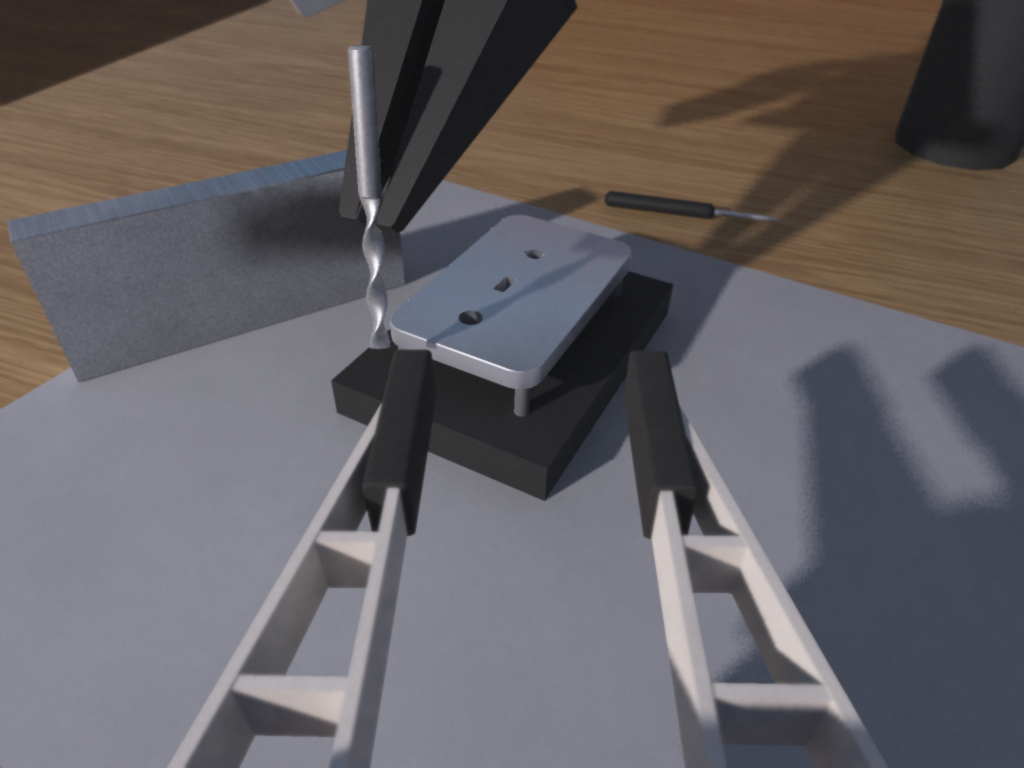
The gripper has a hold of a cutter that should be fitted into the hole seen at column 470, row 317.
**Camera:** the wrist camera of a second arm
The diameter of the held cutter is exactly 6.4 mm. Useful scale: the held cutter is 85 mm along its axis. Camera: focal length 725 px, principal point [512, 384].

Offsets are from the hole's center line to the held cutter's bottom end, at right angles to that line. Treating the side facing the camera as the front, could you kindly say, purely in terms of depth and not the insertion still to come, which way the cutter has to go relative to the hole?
Toward the back
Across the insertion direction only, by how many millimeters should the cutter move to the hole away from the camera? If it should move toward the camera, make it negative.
+22.7 mm
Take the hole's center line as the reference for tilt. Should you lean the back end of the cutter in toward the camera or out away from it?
toward
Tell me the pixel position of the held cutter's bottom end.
[379, 346]
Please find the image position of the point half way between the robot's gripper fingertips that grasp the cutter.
[368, 224]
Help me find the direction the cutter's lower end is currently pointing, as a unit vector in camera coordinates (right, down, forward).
[-0.03, 0.87, 0.49]
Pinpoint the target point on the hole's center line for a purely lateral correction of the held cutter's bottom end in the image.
[470, 300]
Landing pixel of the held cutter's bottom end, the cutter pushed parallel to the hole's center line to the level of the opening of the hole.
[382, 364]
